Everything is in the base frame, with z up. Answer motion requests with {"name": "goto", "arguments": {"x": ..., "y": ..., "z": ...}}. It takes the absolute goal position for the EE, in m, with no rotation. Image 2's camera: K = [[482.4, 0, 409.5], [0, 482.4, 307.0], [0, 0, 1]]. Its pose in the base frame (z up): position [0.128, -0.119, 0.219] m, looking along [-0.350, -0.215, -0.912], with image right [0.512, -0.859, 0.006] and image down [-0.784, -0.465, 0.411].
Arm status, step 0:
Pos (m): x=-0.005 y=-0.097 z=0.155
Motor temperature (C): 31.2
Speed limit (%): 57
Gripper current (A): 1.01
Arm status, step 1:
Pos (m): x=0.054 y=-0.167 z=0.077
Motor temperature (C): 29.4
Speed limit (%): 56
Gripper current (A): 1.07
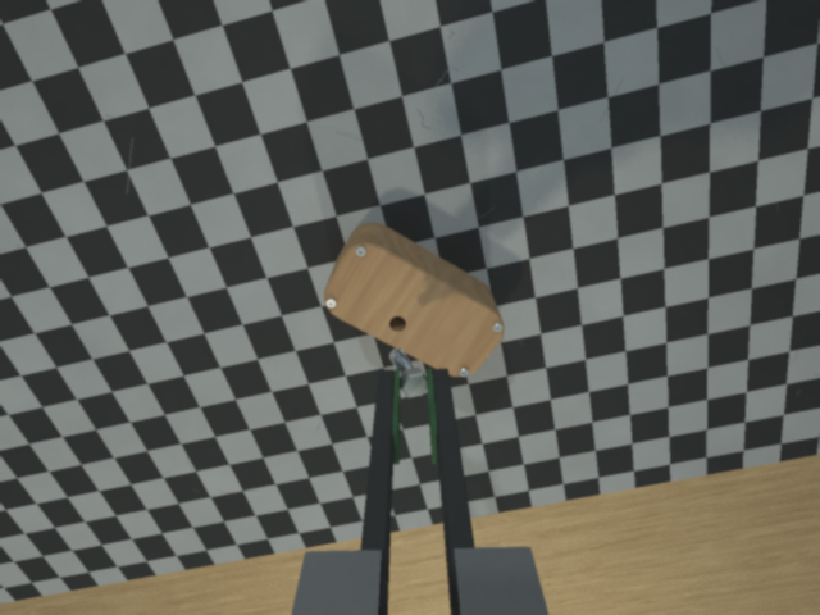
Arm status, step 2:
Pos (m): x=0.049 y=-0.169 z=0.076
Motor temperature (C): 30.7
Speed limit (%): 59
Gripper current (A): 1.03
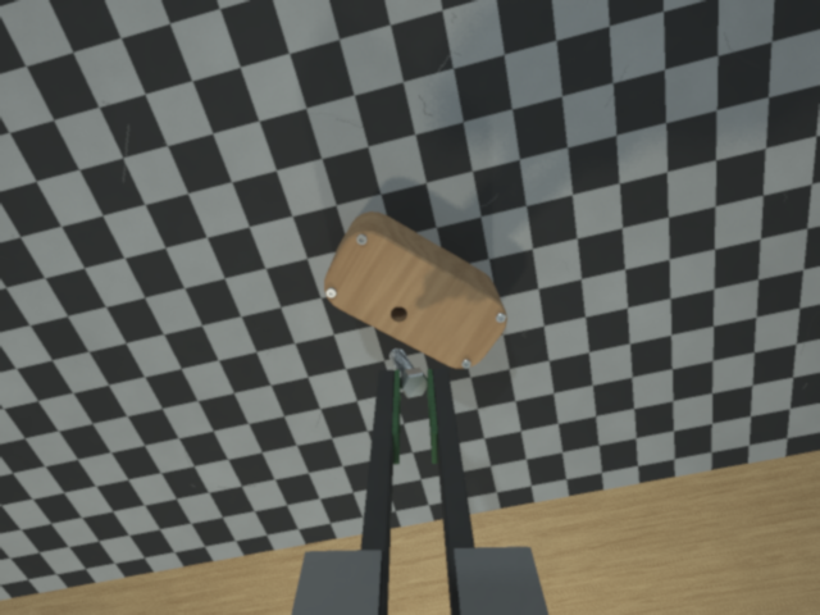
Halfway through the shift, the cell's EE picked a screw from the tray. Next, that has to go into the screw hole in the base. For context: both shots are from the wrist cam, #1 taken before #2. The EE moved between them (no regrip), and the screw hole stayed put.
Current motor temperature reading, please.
30.7 C
